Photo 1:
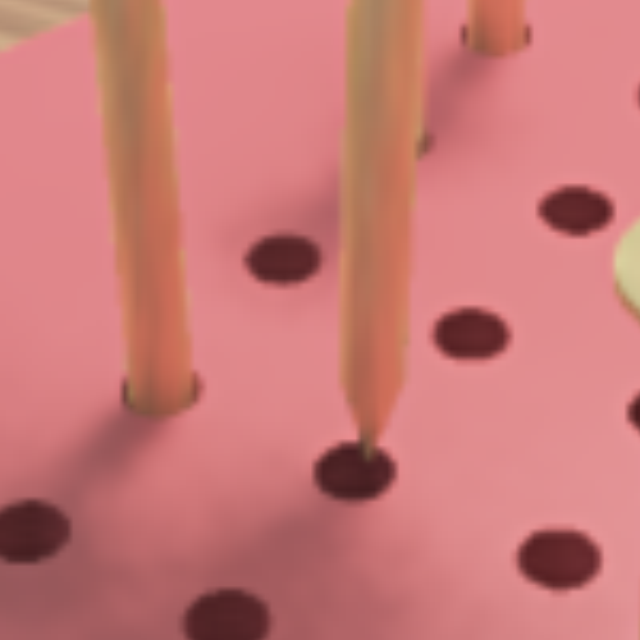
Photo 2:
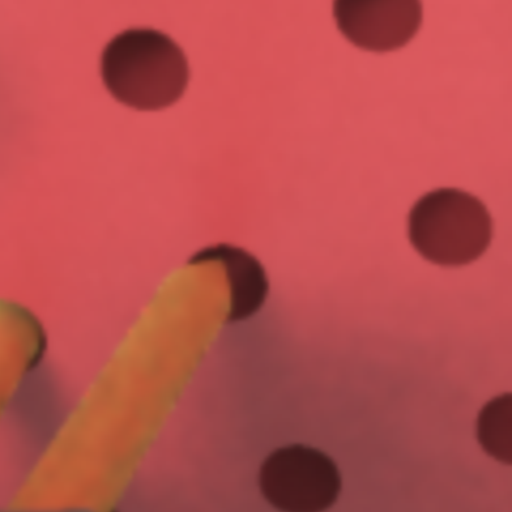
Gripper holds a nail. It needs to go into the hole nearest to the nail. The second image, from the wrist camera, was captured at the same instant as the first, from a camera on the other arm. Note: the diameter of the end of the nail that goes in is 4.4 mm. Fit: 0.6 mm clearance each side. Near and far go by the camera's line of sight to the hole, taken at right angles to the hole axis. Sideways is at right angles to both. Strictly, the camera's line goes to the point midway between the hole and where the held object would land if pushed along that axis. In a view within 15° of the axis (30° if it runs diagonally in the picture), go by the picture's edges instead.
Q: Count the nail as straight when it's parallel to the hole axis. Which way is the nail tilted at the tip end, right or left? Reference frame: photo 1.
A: Left
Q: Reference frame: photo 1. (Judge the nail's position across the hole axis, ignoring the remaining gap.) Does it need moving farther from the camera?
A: No.
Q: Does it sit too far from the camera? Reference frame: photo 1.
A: Yes.
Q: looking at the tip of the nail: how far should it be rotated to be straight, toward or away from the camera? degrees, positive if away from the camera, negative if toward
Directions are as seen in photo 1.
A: +5°
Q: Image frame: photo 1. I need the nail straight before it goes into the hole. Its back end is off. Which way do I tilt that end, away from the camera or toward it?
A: Toward the camera.
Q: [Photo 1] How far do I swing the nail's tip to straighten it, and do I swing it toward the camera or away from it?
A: 5°, away from the camera
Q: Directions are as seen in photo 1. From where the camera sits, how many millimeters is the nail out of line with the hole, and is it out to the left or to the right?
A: 1.0 mm, to the right
